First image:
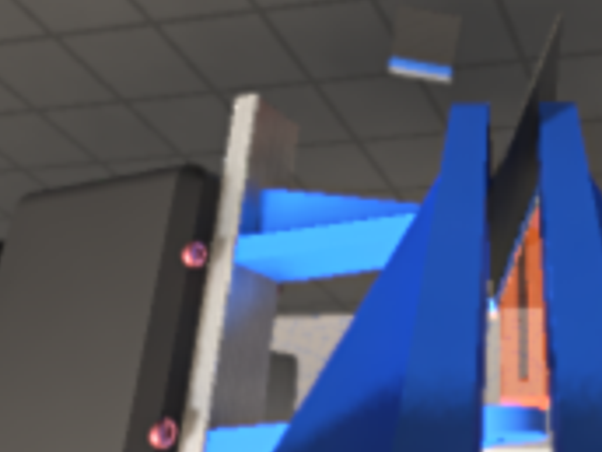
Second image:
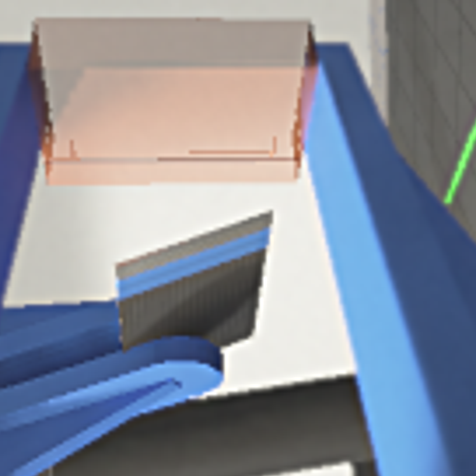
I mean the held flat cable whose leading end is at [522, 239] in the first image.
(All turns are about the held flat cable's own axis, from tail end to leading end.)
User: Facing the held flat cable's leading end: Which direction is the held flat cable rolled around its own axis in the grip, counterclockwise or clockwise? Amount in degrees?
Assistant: Counterclockwise, 20°
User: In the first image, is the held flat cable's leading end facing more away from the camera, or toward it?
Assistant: Away
